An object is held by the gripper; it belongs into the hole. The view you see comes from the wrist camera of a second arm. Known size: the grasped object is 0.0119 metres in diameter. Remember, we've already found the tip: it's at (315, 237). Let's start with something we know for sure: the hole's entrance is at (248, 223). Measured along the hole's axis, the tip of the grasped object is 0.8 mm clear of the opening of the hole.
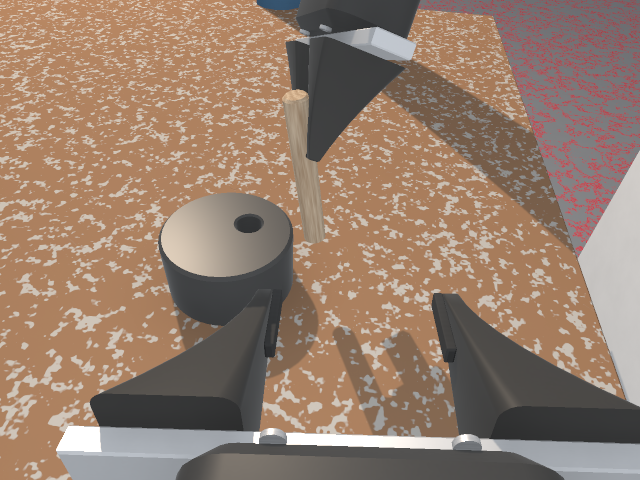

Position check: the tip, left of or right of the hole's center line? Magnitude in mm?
37 mm right

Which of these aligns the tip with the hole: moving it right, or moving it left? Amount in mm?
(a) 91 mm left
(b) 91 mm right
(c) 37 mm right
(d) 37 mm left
d

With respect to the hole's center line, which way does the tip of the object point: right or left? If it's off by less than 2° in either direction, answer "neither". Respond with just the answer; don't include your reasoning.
right

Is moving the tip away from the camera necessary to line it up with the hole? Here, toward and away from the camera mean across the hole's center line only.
yes

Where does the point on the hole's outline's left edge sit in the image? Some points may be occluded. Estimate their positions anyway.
(235, 223)

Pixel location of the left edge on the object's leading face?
(306, 238)

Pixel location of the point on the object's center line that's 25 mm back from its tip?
(310, 203)

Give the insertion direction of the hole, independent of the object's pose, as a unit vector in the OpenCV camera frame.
[-0.04, 0.73, 0.68]

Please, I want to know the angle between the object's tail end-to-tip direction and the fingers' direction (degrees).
37

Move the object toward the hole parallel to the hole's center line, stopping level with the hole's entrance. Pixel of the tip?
(314, 238)

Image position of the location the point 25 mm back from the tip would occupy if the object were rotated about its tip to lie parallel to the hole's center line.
(316, 202)
